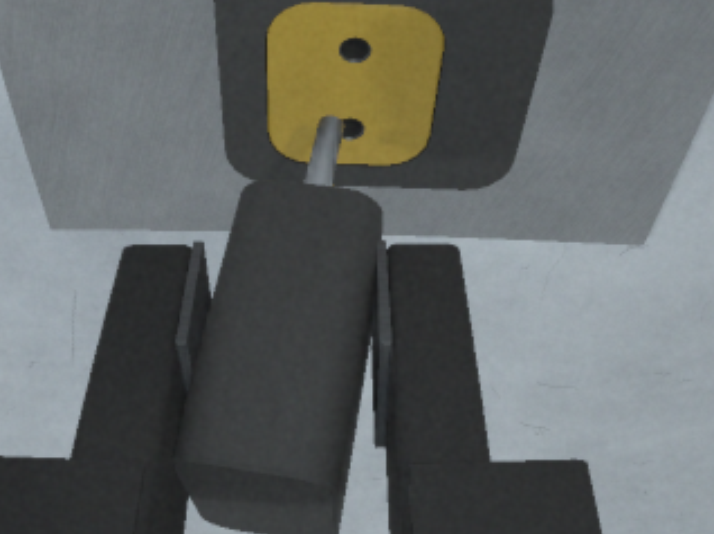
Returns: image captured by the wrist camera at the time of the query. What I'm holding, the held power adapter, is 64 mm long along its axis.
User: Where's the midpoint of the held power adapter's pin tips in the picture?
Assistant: [332, 158]

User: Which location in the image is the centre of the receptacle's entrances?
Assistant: [352, 91]

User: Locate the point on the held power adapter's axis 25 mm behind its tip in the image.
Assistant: [307, 277]

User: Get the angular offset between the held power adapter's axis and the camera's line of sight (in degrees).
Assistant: 51

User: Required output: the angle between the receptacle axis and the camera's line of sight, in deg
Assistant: 40

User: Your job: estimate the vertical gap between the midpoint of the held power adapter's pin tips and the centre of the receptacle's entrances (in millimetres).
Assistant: 12

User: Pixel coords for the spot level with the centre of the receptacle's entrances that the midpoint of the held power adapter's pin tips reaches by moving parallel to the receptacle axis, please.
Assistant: [332, 111]

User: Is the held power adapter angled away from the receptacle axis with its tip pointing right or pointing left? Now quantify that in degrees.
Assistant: 9° right

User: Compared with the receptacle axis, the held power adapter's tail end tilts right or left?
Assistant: left

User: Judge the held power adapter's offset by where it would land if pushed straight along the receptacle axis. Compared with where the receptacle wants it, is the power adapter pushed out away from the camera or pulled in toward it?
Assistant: Pushed out

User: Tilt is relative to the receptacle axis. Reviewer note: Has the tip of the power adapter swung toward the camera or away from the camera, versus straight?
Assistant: The tip has swung 6° toward the camera.

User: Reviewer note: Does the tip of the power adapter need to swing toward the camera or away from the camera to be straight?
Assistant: The tip needs to swing 6° away from the camera.

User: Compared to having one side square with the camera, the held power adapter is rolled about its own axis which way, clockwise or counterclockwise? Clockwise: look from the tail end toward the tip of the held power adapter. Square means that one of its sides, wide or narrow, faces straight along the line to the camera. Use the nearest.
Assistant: counterclockwise

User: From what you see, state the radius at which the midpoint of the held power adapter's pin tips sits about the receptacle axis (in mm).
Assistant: 6

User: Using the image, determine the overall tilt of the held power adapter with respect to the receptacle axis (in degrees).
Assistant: 11
